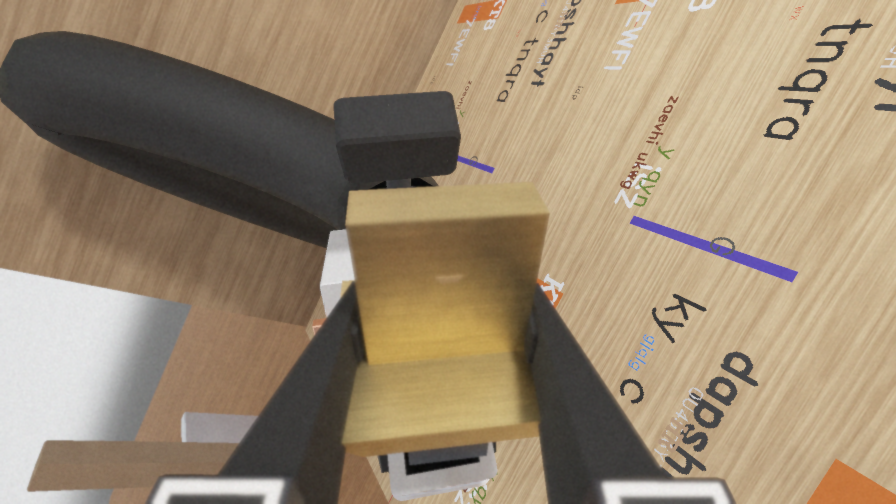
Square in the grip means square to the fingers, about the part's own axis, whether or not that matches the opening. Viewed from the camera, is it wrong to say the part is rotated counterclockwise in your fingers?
No

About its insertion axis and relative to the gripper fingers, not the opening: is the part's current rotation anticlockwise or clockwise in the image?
anticlockwise

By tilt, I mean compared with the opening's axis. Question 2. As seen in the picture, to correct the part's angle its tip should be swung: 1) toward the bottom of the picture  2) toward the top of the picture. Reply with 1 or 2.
2

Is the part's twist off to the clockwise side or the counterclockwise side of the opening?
clockwise

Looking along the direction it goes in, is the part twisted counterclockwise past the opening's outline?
No.

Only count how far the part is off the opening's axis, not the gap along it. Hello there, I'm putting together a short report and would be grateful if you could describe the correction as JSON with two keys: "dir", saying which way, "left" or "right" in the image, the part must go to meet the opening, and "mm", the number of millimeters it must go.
{"dir": "left", "mm": 1.8}

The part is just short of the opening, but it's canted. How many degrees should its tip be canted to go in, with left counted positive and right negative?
+2°

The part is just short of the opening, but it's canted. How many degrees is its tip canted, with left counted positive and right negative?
-2°

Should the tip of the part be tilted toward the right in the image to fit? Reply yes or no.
no
